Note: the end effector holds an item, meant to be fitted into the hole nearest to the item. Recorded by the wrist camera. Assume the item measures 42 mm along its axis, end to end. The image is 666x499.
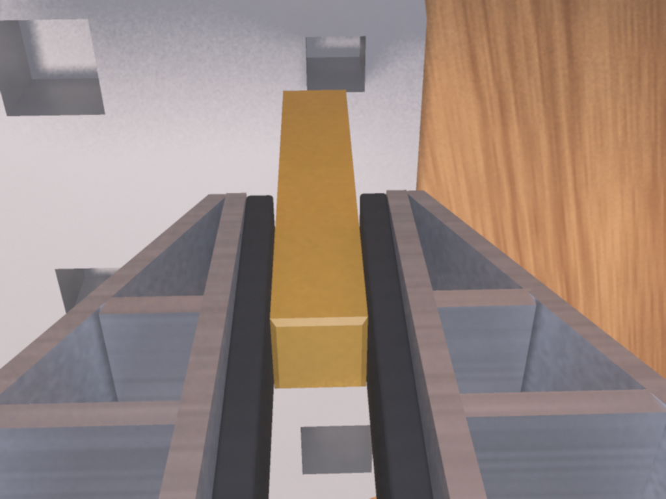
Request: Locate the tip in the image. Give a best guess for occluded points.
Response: (315, 117)
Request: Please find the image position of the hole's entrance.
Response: (335, 65)
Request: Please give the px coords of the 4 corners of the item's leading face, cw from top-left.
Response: (287, 92), (342, 91), (342, 140), (289, 141)
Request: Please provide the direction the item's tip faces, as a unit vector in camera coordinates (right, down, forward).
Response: [-0.03, -0.58, 0.82]
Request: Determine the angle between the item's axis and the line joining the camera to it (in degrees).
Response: 26.1 degrees
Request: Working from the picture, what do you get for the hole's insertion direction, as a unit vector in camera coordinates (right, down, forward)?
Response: [-0.03, -0.58, 0.82]
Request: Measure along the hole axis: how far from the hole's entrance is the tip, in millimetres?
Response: 13.0 mm
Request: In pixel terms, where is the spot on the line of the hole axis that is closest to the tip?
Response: (339, 107)
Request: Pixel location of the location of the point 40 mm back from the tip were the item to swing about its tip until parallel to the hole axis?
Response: (320, 338)
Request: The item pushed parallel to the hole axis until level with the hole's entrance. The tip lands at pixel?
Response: (314, 74)
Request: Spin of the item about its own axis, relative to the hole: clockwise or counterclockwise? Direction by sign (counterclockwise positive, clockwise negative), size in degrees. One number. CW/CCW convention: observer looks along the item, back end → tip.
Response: 0.0
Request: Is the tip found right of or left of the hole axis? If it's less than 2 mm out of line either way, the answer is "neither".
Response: left
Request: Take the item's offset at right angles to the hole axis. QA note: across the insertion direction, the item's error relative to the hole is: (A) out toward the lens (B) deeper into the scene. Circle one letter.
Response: B
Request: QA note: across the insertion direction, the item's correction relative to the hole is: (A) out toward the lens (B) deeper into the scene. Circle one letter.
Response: A
